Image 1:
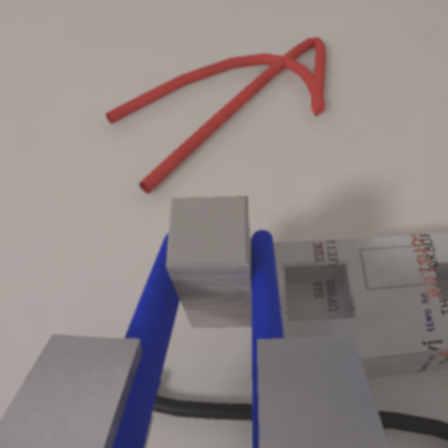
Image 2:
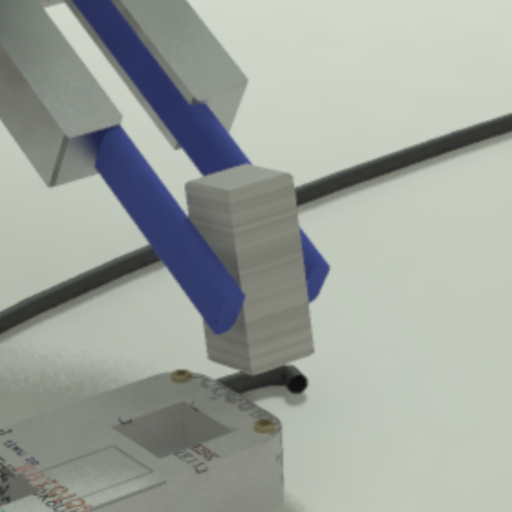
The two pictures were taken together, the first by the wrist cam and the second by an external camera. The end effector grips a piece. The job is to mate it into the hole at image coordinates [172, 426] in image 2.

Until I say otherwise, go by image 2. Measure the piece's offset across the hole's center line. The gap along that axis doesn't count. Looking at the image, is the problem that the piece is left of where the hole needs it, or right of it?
It's right of it.

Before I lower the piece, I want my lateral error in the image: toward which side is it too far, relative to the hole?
The right.

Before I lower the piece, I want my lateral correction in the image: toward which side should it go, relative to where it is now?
The left.

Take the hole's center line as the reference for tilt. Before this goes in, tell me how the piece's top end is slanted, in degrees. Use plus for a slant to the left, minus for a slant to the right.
+5°

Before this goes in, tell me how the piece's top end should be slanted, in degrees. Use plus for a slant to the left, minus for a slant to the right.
-5°

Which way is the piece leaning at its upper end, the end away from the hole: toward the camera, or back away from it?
Back away from it

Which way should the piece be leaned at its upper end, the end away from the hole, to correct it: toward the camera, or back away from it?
Toward the camera

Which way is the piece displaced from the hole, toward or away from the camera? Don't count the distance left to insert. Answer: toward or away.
away

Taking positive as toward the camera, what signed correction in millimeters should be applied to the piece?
+21 mm
